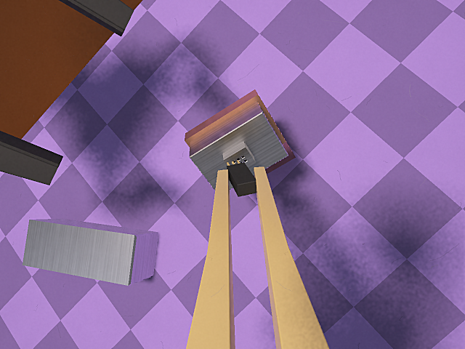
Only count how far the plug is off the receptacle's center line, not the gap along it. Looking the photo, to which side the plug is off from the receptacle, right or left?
Left
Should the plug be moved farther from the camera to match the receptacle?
Yes
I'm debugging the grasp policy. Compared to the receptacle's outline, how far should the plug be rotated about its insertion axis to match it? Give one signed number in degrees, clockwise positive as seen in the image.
-26°
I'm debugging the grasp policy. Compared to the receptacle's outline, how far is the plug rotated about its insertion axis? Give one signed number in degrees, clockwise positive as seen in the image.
26°
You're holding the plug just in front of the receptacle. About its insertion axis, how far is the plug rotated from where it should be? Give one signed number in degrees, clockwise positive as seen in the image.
+26°
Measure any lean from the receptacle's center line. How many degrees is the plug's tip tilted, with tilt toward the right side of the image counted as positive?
-10°
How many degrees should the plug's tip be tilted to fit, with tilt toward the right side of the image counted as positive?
10°
